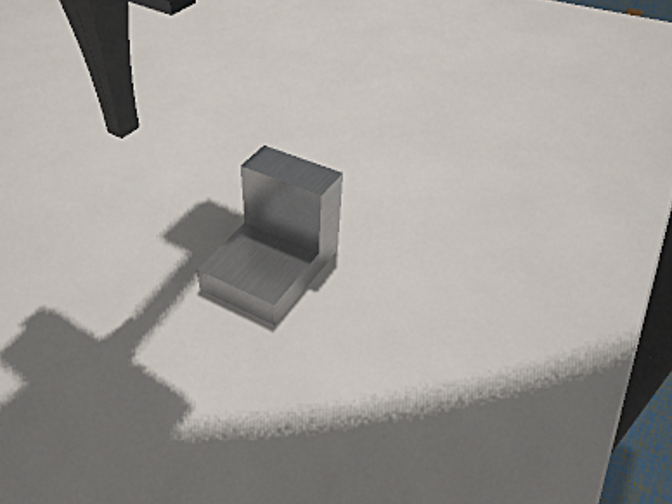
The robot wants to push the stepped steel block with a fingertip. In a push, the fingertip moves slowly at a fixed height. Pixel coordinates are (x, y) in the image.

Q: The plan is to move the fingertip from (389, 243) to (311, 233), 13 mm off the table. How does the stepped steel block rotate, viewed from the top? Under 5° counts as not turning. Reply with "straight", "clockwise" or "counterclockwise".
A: counterclockwise
